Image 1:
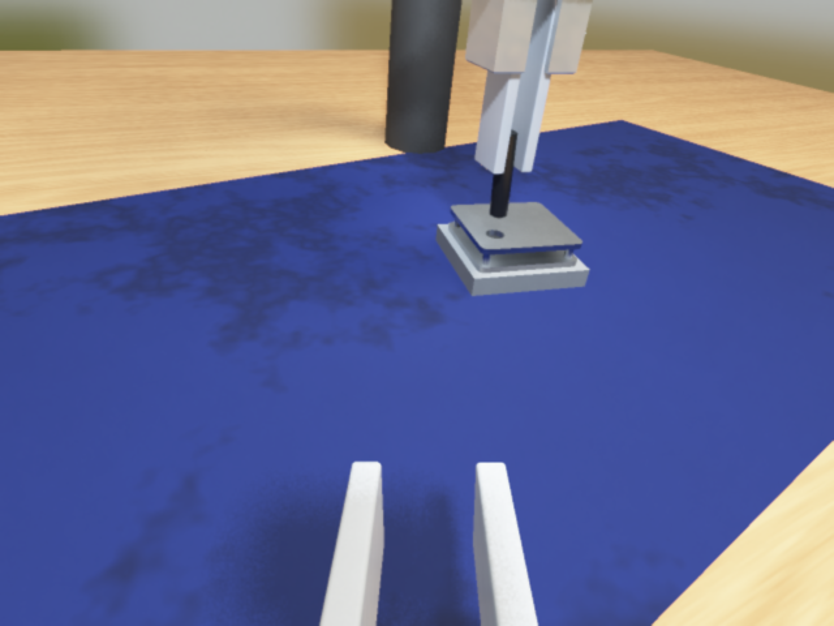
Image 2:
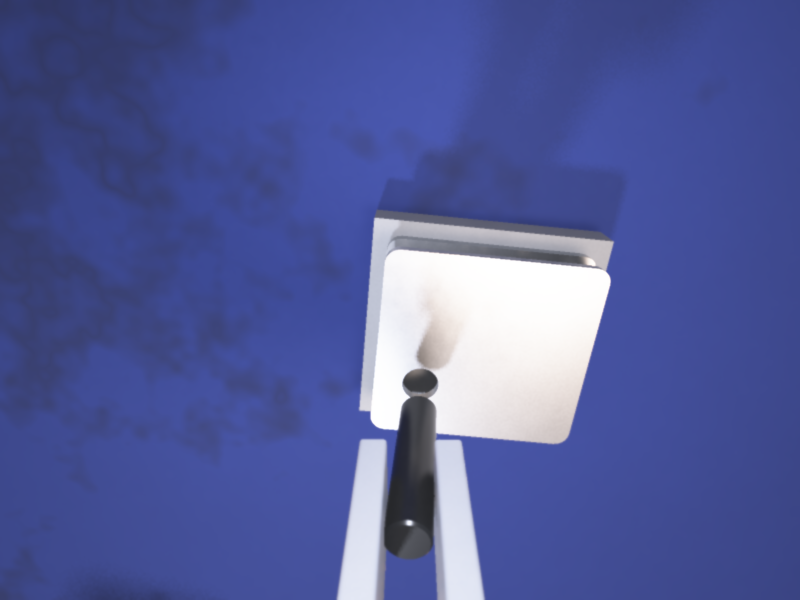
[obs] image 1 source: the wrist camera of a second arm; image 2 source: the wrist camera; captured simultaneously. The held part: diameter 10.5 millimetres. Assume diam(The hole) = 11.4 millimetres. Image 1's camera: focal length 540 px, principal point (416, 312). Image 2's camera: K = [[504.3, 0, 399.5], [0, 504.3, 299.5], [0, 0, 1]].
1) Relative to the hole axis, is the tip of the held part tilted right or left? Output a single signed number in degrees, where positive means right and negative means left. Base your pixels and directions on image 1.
3
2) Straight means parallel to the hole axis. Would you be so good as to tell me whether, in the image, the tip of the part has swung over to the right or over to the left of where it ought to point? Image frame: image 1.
It has swung 3° over to the right.
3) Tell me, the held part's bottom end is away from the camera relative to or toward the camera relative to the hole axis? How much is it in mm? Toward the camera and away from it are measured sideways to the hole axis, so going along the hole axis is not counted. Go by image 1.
toward, 1.0 mm
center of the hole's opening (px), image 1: (494, 234)
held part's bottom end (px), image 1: (498, 214)
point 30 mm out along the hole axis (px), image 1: (503, 185)
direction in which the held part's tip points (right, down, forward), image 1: [-0.02, 0.82, 0.58]
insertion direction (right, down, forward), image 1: [-0.08, 0.82, 0.56]
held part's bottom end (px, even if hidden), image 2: (418, 410)
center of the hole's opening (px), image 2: (420, 384)
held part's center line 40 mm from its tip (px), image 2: (409, 517)
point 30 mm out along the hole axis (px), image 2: (422, 447)
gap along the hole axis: 12.7 mm
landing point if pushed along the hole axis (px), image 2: (418, 386)
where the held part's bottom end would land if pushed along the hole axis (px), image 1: (494, 234)
